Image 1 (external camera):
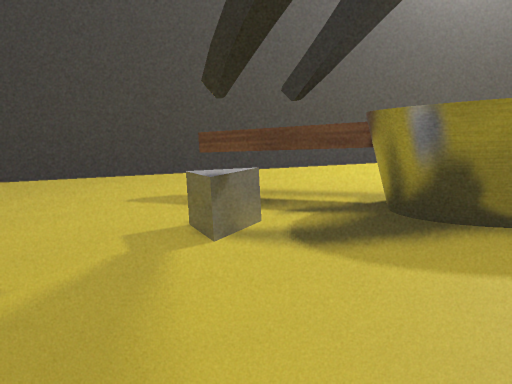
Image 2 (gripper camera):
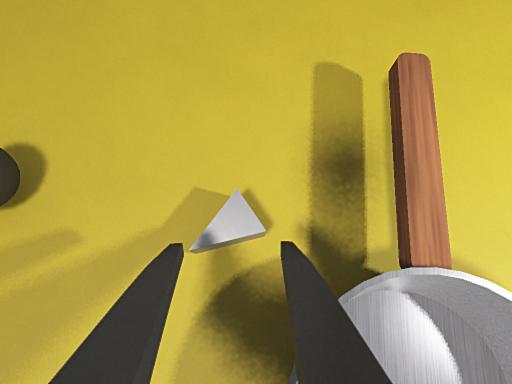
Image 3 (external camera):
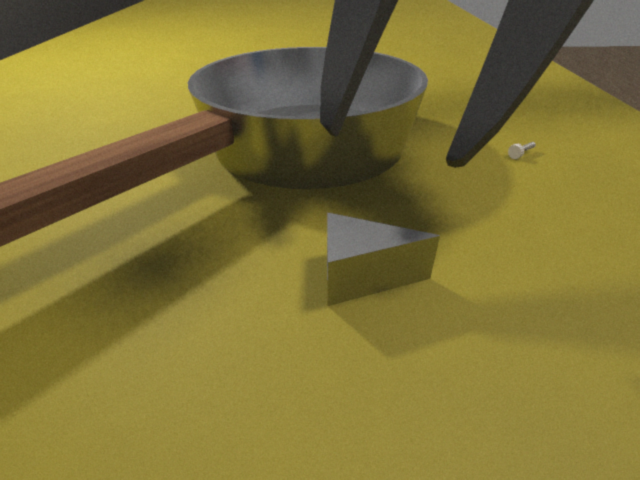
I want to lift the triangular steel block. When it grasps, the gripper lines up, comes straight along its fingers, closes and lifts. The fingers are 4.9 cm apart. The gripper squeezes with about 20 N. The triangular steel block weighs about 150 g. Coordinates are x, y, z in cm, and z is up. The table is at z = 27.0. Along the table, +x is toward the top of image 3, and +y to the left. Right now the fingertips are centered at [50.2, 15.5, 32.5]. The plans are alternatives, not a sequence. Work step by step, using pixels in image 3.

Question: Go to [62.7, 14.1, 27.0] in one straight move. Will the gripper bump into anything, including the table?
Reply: Path of the gripper's tip: [386, 146] to [375, 142]
Height above the table: 5.5 cm to 0.0 cm
After 3.0 cm, a finger hits the pan at [333, 117].
Answer: Yes

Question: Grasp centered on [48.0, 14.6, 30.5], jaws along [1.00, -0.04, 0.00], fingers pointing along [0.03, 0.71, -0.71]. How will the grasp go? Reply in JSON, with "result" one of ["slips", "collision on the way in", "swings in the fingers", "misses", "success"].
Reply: Open fingertips: [421, 261] and [402, 186]
Their height above the table: 3.5 cm
Way in: clear.
Between the pads: nothing. They close 1.1 cm short of it.
Answer: {"result": "misses"}

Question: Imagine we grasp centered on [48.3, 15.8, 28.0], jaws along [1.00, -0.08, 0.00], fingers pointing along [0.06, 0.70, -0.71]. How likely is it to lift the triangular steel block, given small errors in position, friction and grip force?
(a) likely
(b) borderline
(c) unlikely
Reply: Open fingertips: [374, 307] and [372, 230]
Their height above the table: 1.0 cm
Way in: clear.
The fingers overlap it by 2.5 cm from their tips.
Width at the pads: 2.0 cm
Once gripped, the pads press on it about 20° from head-on.
Weight: about 150 g
Center of mass: [363, 258]
The pads can hold that.
Answer: a

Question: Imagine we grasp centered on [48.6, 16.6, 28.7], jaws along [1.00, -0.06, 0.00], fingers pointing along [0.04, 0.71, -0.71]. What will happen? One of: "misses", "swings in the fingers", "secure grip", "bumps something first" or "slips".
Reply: Open fingertips: [356, 289] and [354, 215]
Their height above the table: 1.7 cm
Way in: clear.
The fingers overlap it by 1.5 cm from their tips.
Width at the pads: 2.5 cm
Once gripped, the pads press on it about 20° from head-on.
Weight: about 150 g
Center of mass: [363, 258]
The pads can hold that.
Answer: secure grip

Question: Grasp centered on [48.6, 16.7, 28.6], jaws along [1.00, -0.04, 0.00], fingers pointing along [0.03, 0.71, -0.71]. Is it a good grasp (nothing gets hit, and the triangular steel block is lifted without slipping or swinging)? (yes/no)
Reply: Open fingertips: [355, 290] and [352, 216]
Their height above the table: 1.6 cm
Way in: clear.
The fingers overlap it by 1.6 cm from their tips.
Width at the pads: 2.6 cm
Once gripped, the pads press on it about 20° from head-on.
Weight: about 150 g
Center of mass: [363, 258]
The pads can hold that.
Answer: yes
